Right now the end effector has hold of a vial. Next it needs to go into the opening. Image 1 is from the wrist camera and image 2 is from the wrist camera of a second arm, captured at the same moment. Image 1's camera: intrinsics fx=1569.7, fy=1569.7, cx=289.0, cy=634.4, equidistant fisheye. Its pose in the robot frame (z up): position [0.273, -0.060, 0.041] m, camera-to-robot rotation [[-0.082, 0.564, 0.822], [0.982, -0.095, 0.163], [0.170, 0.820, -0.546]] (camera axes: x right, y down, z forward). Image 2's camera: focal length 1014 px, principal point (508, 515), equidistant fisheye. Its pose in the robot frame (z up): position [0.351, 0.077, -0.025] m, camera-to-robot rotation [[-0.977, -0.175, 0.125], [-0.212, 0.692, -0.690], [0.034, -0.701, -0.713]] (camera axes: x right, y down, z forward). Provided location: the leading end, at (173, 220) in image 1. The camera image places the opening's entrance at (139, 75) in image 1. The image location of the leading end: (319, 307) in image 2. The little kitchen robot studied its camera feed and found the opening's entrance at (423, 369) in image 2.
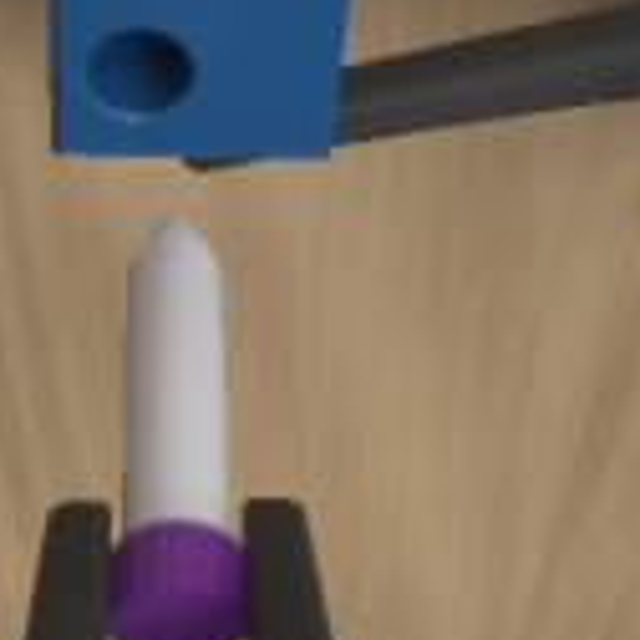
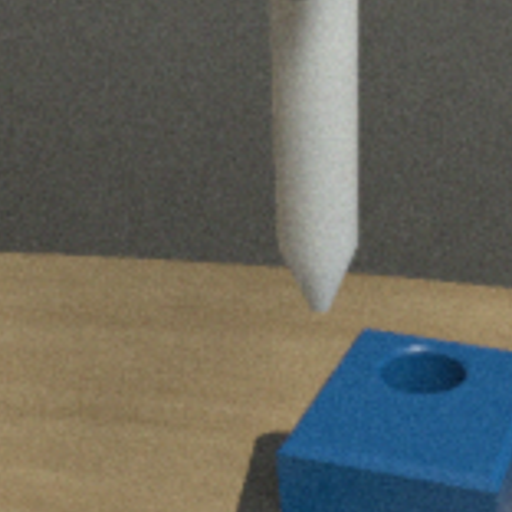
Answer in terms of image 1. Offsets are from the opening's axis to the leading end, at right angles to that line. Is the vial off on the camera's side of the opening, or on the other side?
the other side

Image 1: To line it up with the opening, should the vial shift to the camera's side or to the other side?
the camera's side

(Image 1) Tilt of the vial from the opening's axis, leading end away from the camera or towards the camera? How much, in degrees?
0°

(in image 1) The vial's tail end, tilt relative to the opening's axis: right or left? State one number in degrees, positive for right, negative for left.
0

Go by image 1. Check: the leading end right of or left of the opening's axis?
right

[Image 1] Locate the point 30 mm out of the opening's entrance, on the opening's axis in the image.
(135, 230)

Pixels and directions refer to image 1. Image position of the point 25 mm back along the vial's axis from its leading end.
(174, 362)

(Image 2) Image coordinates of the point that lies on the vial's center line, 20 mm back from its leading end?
(316, 180)

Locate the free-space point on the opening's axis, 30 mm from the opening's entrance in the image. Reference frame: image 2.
(428, 185)

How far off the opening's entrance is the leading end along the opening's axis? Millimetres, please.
10.7 mm

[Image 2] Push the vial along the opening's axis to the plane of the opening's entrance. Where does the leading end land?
(322, 369)

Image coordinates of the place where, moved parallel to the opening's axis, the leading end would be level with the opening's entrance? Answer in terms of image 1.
(173, 168)

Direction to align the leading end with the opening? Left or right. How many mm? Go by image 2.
15.5 mm right

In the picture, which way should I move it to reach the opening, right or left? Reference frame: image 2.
right
